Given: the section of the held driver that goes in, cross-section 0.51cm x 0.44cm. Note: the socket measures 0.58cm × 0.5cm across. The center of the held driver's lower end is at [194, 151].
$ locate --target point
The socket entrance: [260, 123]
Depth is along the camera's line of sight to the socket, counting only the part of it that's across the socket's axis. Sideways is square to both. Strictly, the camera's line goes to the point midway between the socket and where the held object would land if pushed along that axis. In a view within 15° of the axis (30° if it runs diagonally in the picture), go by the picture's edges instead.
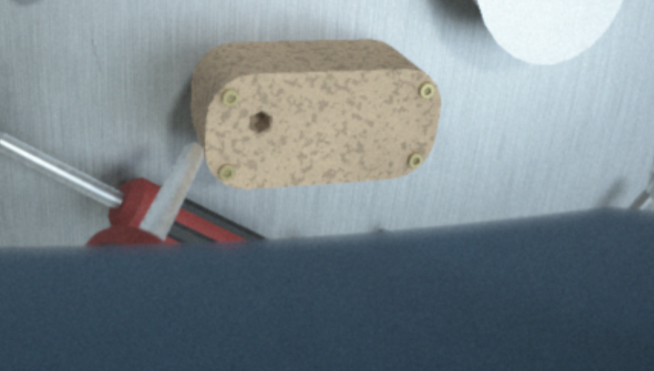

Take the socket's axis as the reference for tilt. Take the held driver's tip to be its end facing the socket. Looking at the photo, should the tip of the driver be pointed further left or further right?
It should be pointed further left.

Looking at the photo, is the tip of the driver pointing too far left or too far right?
It's pointing too far right.

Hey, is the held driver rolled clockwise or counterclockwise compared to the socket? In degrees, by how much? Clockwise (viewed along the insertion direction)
Counterclockwise, 1 degree

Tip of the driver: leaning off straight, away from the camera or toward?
Away

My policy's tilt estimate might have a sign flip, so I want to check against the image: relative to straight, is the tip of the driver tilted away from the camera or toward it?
The tip is tilted away from the camera.

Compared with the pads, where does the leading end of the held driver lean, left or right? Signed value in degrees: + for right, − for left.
18
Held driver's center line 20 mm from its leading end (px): [173, 191]
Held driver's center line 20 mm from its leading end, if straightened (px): [208, 196]
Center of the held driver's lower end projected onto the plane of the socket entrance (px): [189, 136]
